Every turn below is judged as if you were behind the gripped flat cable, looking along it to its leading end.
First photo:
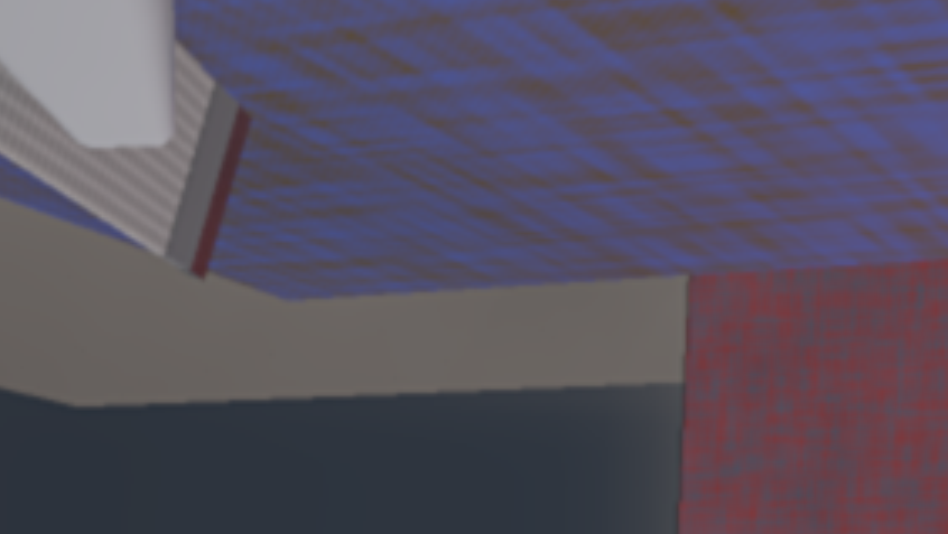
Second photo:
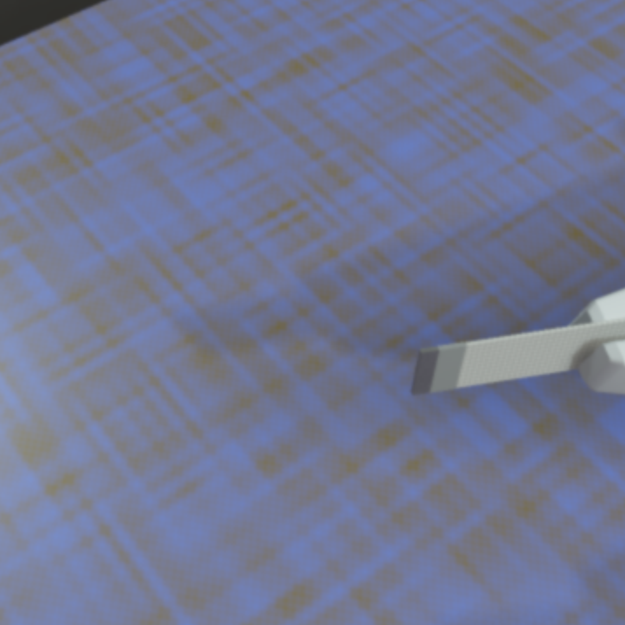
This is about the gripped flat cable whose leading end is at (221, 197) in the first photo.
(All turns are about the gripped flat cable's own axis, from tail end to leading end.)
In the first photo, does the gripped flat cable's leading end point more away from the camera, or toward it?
away
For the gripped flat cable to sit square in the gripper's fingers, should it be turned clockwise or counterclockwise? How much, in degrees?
18 degrees counterclockwise
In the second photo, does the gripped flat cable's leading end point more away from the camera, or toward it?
toward
